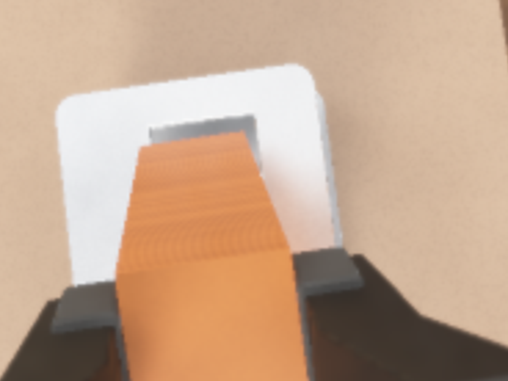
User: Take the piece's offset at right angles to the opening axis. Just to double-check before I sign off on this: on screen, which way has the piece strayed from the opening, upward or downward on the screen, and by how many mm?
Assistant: Downward, 4.3 mm
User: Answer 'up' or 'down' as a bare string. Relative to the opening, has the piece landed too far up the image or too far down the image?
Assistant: down
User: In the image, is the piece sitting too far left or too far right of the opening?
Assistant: Right
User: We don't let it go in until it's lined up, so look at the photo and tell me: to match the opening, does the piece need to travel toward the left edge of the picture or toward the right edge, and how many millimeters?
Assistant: Toward the left edge, 1.6 mm
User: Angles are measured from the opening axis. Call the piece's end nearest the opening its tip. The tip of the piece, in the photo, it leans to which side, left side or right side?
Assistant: left
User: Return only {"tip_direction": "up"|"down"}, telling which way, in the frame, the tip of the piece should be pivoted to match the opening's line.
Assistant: {"tip_direction": "down"}
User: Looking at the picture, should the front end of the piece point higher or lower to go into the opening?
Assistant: lower
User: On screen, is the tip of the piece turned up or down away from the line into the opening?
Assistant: up
